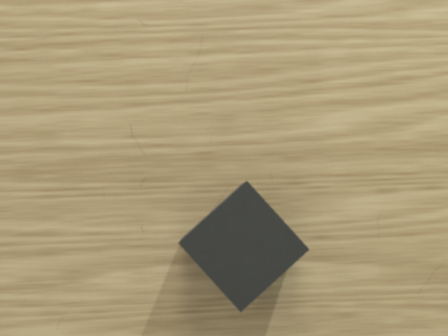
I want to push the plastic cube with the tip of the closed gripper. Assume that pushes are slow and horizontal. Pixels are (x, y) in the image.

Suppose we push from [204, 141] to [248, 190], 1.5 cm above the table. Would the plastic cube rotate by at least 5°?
Yes.
